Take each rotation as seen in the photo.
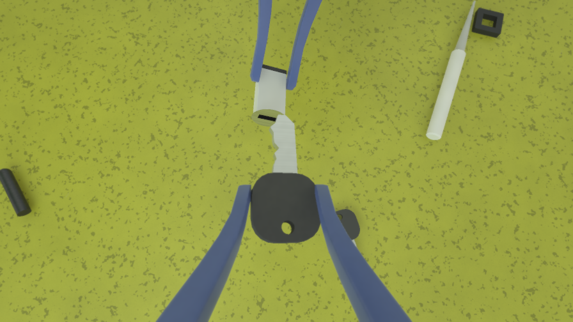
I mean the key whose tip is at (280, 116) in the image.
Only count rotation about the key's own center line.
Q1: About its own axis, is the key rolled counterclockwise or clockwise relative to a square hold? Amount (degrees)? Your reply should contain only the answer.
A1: Clockwise, 14 degrees
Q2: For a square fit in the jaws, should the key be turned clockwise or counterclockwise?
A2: Counterclockwise
